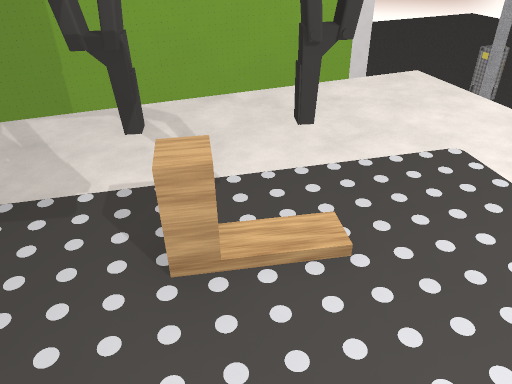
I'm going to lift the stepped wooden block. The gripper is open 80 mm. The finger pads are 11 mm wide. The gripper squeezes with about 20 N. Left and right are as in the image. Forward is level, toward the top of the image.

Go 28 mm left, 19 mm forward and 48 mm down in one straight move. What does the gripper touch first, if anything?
Nothing
